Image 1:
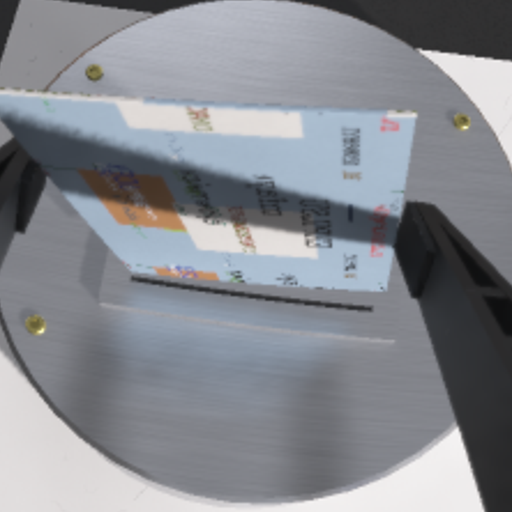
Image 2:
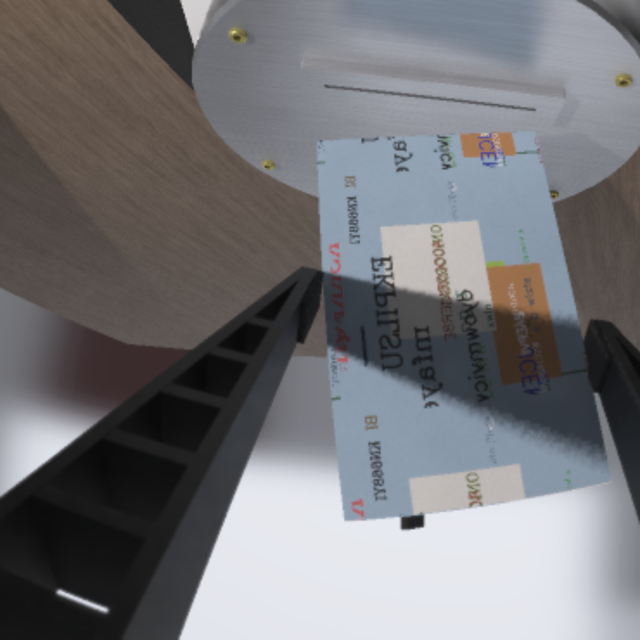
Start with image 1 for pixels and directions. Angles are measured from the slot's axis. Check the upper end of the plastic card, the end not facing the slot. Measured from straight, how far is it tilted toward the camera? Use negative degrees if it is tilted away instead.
5°
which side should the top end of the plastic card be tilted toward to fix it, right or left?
right
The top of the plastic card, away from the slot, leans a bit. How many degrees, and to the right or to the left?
9° to the left
